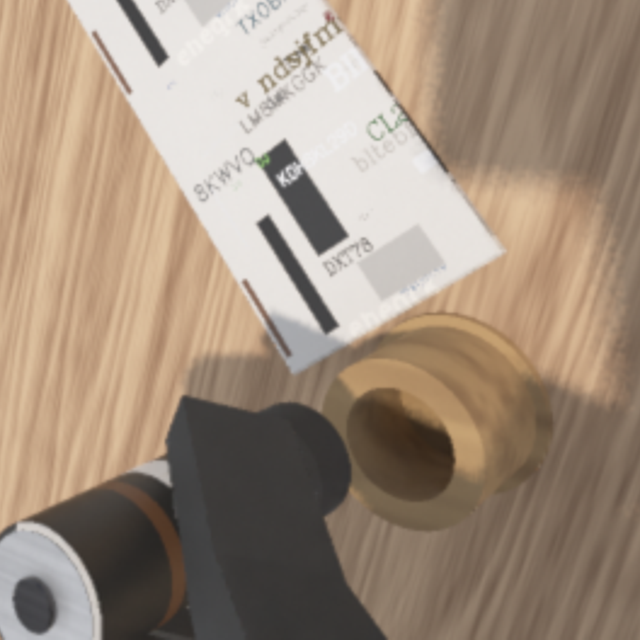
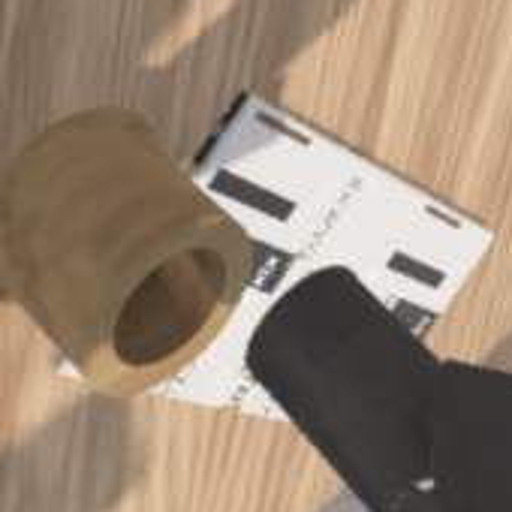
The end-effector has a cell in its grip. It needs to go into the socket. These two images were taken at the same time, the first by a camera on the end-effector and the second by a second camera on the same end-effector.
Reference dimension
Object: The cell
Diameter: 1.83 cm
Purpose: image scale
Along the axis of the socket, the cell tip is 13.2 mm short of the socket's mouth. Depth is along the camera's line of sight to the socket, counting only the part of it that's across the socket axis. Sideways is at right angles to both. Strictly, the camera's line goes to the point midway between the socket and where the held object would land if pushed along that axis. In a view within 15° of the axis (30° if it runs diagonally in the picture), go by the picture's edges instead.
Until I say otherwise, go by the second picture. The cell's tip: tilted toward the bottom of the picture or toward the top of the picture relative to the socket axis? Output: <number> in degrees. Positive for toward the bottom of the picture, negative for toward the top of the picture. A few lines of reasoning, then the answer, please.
Tip at (298, 318)
20 mm back along its center line: (405, 433)
If it were straight, that would be at (410, 421)
The difference has a component of 12.1 px toward the bottom of the picture
At about 8.55 px/mm, that's 12.1 / 8.55 = 1.4 mm
Its tail end leans asin(1.4 / 20) = 4° that way, so its tip points toward the top of the picture
So: -4

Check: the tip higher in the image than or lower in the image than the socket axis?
Higher

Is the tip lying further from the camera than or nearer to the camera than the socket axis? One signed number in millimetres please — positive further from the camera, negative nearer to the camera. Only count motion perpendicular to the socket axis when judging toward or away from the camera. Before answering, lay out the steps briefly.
The second picture: tip at (298, 318), socket at (171, 307)
The first picture: tip at (299, 458), socket at (398, 444)
Let g be the gap along the axis, d the offset away from the second picture's camera, and s the offset downward in the second picture
s ≈ -10.2 mm
In the second picture it looks 12.8 mm out along the axis: 0.85 g + 0.53 d + 0.02 s = 12.8
In the first picture it looks -6.9 mm across the axis (down is positive): -0.93 d + 0.36 s = -6.9
Solving: g = 13.1 mm, d = 3.5 mm
So: 3.5

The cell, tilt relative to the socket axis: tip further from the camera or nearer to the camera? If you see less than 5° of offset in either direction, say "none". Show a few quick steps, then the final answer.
Tip at (298, 318)
20 mm back along its center line: (405, 433)
If it were straight, that would be at (410, 421)
The difference has a component of 4.1 px further from the camera
At about 3.3 px/mm, that's 4.1 / 3.3 = 1.2 mm
Its tail end leans asin(1.2 / 20) = 3° that way, so its tip points nearer to the camera
So: none
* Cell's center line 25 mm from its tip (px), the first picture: (218, 503)
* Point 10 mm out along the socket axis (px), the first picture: (370, 464)
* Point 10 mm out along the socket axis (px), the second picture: (219, 355)
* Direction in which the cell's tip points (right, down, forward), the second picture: [-0.61, -0.52, 0.60]
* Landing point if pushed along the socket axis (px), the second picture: (233, 258)
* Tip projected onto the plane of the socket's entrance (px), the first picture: (339, 432)

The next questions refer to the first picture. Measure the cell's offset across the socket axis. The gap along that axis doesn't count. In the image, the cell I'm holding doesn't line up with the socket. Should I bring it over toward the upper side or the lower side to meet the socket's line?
lower
